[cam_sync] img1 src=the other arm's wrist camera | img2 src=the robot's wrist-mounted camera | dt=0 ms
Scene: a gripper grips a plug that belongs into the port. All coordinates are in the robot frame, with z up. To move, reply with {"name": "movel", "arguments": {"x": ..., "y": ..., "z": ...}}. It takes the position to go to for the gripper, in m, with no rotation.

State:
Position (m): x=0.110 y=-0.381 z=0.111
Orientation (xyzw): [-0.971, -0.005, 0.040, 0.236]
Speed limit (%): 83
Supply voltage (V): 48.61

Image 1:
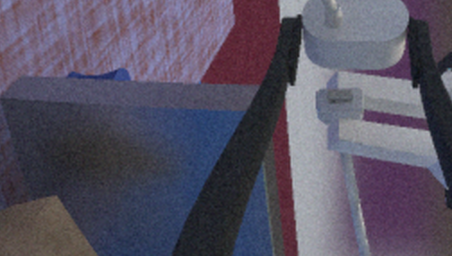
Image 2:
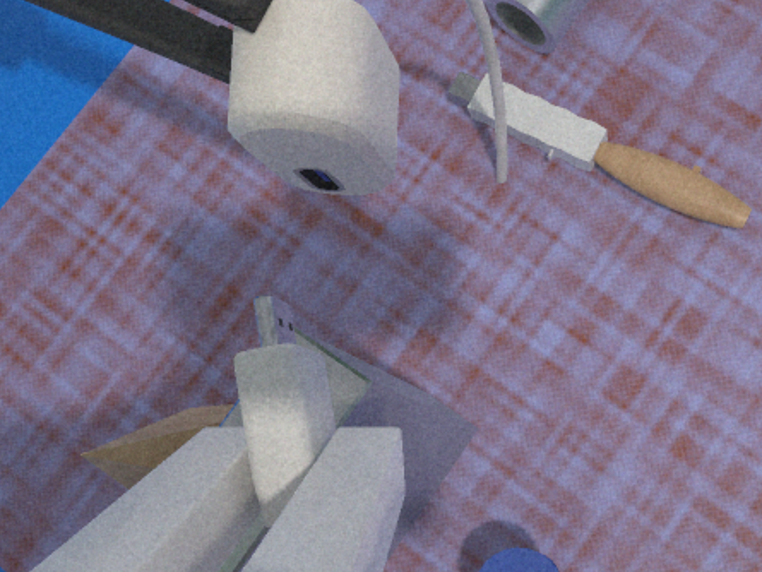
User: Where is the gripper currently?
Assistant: x=0.110 y=-0.381 z=0.111
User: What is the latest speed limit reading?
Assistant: 83%
